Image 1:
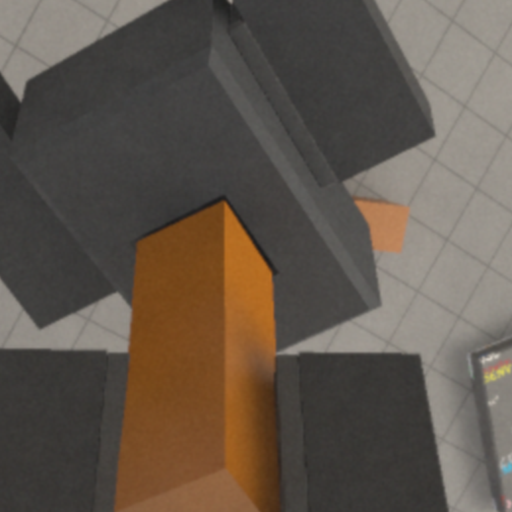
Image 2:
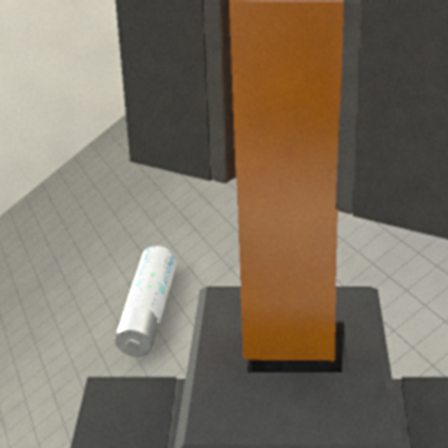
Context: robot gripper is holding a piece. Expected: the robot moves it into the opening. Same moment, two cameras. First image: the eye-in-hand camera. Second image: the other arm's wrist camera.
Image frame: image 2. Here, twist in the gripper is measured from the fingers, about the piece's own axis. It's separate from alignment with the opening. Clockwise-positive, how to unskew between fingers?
+30°
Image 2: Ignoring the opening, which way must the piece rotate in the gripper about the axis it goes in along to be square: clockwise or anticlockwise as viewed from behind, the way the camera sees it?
clockwise
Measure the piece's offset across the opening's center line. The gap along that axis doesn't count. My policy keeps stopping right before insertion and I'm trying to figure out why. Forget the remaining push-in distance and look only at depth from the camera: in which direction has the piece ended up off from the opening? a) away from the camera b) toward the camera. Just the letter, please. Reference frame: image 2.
b
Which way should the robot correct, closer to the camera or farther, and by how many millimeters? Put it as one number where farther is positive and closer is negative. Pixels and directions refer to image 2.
+1.7 mm
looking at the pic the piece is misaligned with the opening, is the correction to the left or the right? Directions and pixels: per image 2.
to the right
